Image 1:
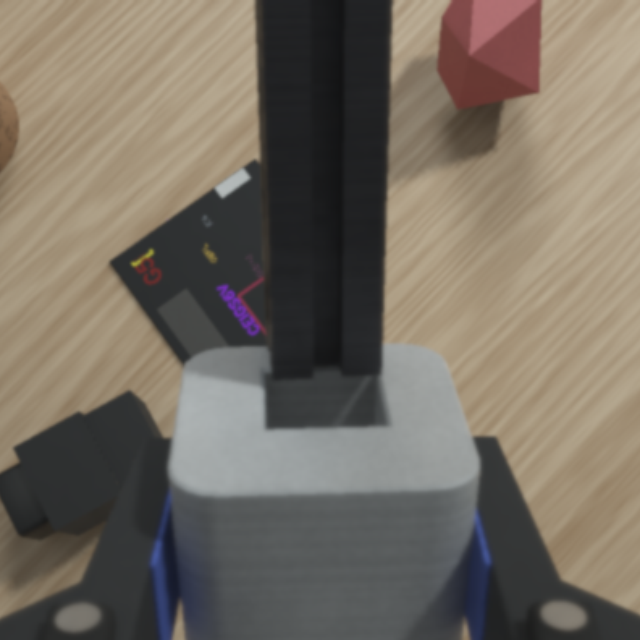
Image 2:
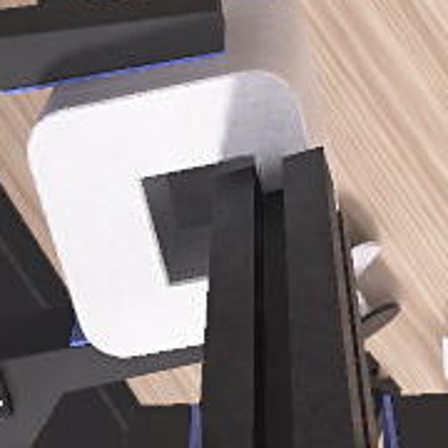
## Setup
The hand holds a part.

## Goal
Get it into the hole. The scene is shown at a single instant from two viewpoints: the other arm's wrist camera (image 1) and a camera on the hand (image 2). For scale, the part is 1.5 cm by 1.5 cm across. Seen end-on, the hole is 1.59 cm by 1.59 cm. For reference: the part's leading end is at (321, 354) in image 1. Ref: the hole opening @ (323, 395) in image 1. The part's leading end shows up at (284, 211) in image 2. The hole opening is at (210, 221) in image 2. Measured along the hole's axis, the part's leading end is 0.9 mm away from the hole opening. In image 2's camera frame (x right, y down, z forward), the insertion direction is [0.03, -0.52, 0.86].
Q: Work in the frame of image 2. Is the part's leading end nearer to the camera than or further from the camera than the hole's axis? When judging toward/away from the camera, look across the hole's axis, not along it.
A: Nearer

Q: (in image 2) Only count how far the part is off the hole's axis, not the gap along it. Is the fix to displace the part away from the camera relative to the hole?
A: Yes

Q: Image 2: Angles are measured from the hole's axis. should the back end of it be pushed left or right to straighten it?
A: left

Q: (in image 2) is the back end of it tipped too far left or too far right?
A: right

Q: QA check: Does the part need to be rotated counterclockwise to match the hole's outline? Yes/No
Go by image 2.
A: No

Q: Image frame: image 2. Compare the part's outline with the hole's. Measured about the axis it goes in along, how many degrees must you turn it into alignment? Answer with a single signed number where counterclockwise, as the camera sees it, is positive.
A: -4 degrees

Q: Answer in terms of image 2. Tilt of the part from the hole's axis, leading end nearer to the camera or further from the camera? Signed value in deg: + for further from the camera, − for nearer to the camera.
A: +1

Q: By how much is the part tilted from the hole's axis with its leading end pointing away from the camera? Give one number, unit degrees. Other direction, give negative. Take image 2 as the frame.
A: +1

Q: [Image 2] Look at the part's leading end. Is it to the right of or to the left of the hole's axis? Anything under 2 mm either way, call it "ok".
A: Right

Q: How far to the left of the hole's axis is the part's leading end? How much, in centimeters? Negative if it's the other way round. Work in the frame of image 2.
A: -1.0
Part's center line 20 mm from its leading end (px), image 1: (321, 216)
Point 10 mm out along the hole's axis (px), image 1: (323, 327)
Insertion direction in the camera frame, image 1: [0.00, 0.85, 0.52]
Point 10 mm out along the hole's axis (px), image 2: (205, 250)
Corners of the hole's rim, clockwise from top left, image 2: (139, 179), (253, 156), (279, 263), (169, 284)
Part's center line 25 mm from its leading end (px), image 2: (287, 287)
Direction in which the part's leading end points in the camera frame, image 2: [-0.01, -0.51, 0.86]
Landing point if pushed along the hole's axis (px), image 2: (284, 209)
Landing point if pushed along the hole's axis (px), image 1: (321, 360)

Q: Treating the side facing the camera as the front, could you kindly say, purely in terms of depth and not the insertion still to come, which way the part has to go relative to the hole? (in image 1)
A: Toward the front
